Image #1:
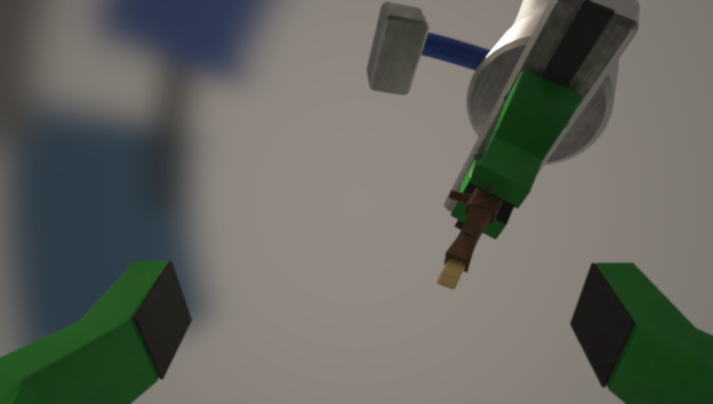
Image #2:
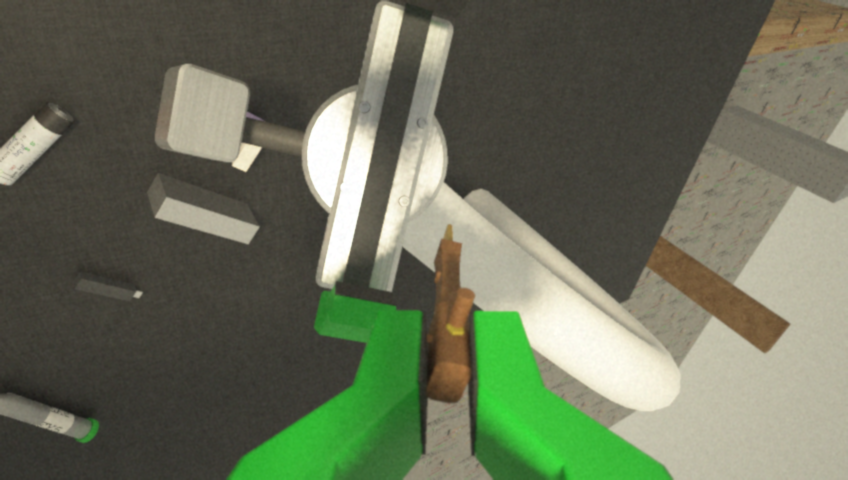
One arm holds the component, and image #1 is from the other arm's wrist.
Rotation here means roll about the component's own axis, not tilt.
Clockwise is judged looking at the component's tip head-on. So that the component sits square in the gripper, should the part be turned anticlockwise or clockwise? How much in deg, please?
clockwise, 15°
